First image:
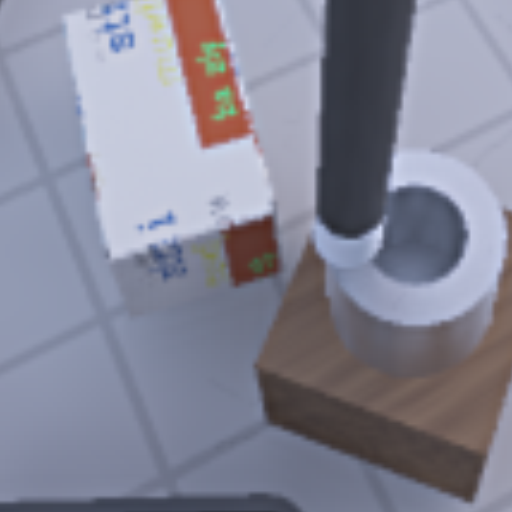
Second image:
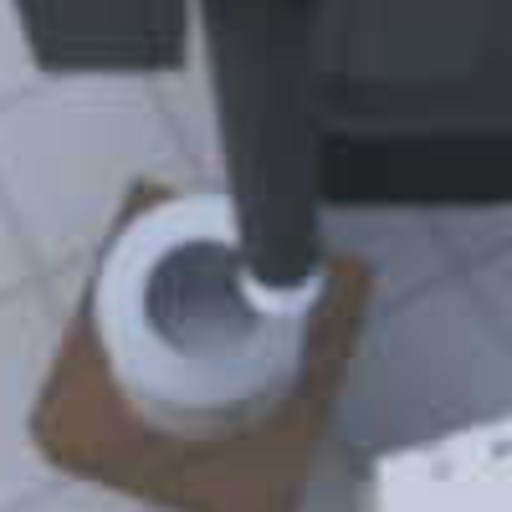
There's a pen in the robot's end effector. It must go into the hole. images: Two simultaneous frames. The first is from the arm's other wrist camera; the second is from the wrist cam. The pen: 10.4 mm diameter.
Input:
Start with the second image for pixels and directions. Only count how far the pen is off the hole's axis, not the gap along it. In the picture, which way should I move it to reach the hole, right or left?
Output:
left
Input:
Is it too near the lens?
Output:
No
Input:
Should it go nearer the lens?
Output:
Yes
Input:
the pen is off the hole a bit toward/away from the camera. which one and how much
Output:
away, 1.6 mm
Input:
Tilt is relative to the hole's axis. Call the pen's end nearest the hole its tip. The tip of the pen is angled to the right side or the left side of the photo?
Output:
It is angled to the right side.
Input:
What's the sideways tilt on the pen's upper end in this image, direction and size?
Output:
Left, 3°
